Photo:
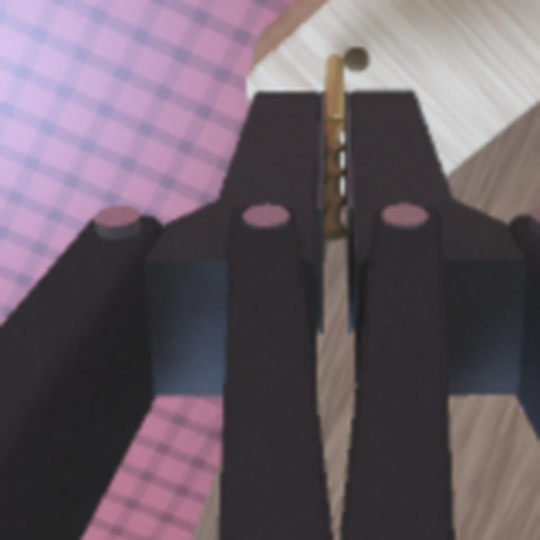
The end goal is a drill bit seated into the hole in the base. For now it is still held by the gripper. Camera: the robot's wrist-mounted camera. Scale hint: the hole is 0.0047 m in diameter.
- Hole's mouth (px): (356, 59)
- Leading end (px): (334, 62)
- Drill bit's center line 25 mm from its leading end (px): (334, 119)
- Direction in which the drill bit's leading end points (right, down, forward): [0.00, -0.35, 0.94]
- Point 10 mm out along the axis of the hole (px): (358, 80)
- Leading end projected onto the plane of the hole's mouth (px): (334, 59)
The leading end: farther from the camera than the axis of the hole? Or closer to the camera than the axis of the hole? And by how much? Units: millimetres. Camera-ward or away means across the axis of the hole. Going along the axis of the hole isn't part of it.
0.3 mm closer
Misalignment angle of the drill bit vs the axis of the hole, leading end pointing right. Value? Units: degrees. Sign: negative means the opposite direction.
0
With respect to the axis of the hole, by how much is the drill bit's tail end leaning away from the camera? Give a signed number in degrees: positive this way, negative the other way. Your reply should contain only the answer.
0
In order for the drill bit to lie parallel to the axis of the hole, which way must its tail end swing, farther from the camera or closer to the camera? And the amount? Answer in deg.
0 degrees
